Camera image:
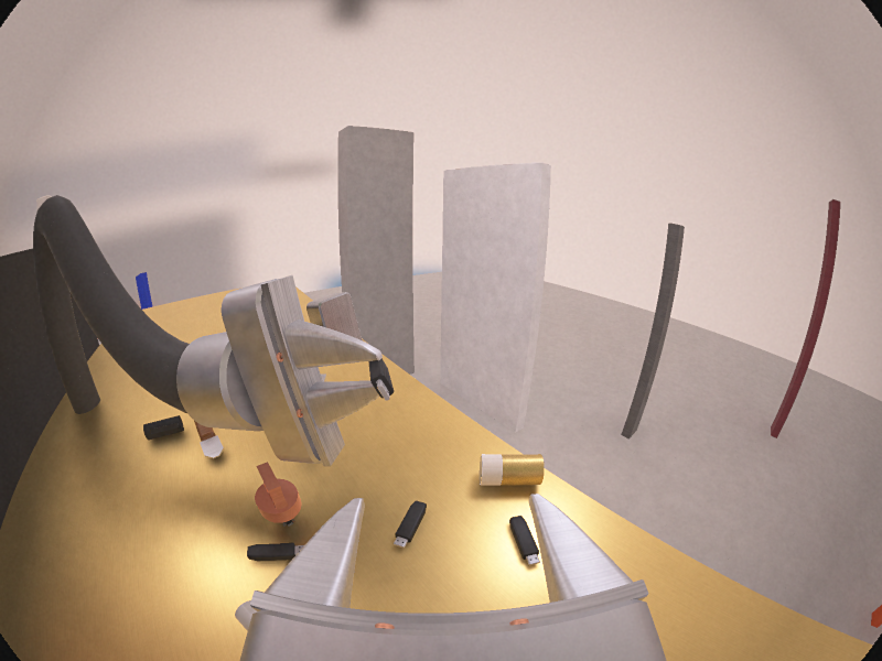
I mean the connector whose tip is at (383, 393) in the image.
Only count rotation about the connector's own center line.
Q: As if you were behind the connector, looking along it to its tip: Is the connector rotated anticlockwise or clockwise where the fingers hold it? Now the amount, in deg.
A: 16 degrees clockwise
